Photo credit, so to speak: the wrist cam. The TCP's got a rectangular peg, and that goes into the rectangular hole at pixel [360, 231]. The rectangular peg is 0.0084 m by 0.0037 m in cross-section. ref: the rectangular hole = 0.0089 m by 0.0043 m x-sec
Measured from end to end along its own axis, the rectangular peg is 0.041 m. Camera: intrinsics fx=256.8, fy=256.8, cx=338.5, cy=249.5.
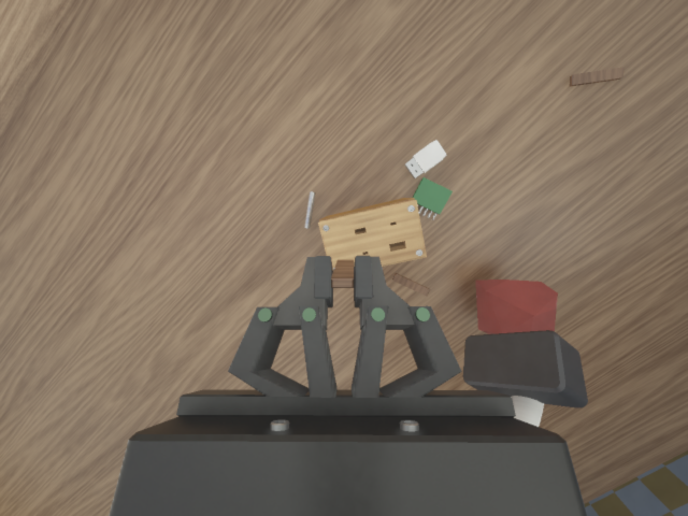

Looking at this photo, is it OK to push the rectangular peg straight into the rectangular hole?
Not yet. Tilt the rectangular peg's rear end 3.5° toward the bottom of the picture, pivoting on its tip. Roll it 12.6° counterclockwise, as seen from its rear end. Move the rectangular peg 7.1 mm right and 7.9 mm toward the top of the picture. Then slide it straight in.
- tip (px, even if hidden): [345, 262]
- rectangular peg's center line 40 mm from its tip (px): [342, 282]
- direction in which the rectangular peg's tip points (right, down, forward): [0.05, -0.14, 0.99]
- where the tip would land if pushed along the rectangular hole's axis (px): [351, 240]
